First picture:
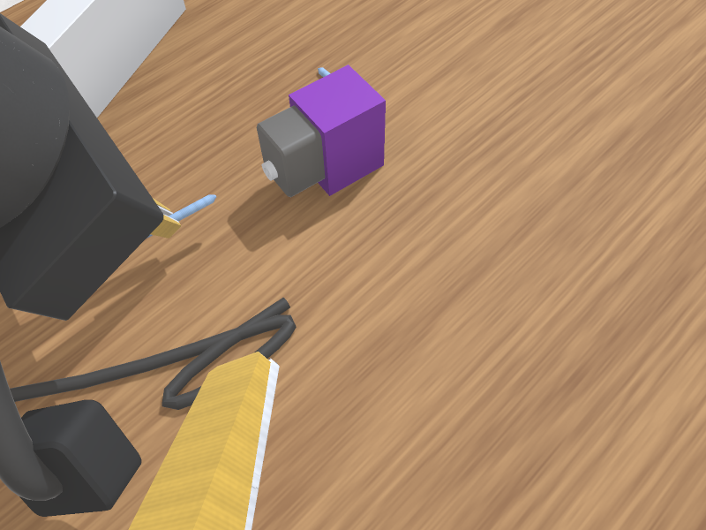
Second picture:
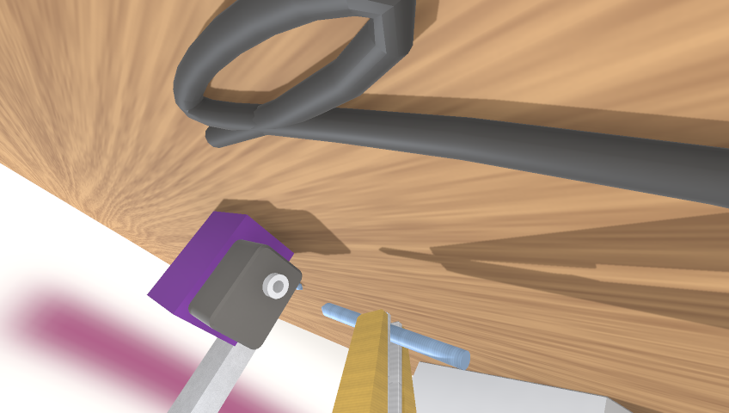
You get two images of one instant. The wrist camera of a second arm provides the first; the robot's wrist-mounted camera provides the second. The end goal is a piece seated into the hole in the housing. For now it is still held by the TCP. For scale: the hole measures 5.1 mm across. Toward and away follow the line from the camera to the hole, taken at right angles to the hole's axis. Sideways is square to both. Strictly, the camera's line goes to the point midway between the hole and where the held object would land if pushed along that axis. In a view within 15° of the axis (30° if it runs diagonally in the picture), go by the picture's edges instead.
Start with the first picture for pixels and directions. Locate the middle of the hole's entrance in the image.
(266, 172)
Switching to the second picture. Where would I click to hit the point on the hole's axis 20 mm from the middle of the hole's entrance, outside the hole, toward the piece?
(307, 296)
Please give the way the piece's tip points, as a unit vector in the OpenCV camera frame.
[-0.71, -0.03, 0.70]
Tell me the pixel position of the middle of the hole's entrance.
(278, 286)
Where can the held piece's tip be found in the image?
(322, 307)
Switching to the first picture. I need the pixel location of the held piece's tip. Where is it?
(215, 196)
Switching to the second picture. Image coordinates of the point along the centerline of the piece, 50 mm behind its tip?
(445, 353)
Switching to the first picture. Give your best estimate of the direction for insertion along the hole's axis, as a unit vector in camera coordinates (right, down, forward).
[0.82, -0.50, 0.29]
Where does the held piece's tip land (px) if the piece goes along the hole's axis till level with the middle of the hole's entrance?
(265, 169)
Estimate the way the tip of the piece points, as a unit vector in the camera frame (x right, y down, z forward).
[0.82, -0.50, 0.29]
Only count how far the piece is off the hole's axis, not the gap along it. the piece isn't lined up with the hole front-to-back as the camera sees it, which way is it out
forward, toward the camera
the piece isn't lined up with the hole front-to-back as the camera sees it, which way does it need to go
back, away from the camera
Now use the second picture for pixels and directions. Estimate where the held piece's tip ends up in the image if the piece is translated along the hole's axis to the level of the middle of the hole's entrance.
(277, 290)
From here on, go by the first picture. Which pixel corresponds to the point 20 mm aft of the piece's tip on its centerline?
(180, 214)
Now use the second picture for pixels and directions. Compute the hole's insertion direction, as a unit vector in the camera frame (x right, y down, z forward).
[-0.71, -0.03, 0.70]
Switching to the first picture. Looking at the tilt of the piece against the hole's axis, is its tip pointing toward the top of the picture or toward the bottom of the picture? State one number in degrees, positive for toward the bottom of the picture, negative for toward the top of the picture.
0
